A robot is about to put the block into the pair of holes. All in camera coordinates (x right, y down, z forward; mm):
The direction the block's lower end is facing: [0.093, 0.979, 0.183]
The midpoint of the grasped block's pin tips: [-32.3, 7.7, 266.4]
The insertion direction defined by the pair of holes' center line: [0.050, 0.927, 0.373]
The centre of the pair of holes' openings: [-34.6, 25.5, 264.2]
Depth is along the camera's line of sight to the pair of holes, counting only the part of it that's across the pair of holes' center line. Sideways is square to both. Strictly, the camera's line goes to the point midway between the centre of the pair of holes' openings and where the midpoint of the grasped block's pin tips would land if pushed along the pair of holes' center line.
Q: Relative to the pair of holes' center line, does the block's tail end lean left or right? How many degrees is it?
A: left, 1°

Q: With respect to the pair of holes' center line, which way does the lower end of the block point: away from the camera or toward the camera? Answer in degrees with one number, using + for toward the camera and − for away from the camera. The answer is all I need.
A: 12

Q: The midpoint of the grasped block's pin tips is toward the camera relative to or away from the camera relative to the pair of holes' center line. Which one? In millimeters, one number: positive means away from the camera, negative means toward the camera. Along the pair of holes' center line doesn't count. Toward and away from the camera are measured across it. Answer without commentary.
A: 8

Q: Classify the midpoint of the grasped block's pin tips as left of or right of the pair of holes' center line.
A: right
